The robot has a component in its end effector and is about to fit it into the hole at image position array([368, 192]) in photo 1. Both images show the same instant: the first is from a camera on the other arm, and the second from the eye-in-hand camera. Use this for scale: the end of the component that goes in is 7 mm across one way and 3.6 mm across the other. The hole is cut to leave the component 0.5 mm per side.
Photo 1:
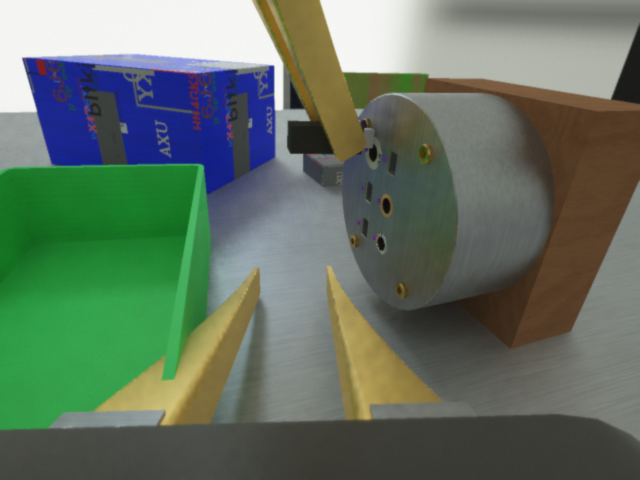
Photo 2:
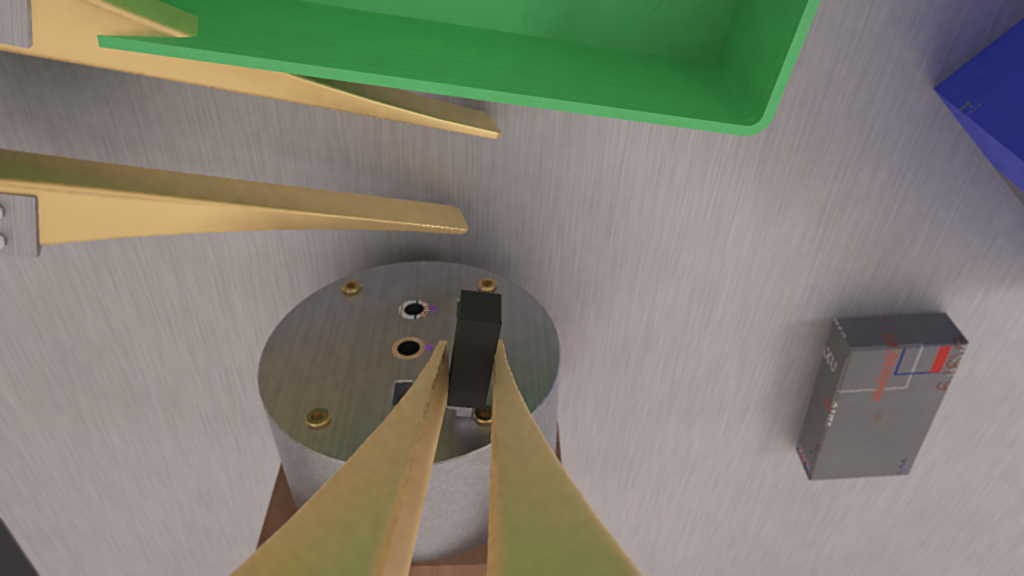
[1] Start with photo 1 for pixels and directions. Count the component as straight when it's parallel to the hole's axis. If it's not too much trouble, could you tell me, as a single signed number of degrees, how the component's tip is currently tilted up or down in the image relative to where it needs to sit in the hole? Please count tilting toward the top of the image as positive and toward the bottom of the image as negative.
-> -4°

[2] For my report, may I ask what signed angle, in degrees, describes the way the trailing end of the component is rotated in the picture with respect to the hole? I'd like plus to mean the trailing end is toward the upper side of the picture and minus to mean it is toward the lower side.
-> +4°

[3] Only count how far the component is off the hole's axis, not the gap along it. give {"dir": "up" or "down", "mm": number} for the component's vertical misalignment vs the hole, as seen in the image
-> {"dir": "up", "mm": 21.2}

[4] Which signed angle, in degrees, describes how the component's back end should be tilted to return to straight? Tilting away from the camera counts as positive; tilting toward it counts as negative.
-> -8°

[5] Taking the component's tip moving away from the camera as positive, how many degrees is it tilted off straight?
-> -8°

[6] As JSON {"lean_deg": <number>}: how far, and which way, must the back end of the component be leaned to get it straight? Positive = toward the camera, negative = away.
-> {"lean_deg": 8}

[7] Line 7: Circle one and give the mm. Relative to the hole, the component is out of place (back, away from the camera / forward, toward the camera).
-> Forward, toward the camera, 6.2 mm
